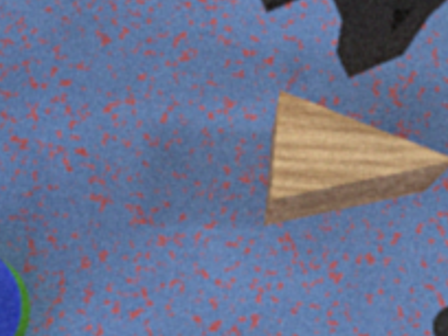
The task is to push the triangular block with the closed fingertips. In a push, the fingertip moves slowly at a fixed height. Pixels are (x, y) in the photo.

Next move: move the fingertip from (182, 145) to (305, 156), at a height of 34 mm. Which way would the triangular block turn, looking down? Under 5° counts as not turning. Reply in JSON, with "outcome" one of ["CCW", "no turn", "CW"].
{"outcome": "no turn"}
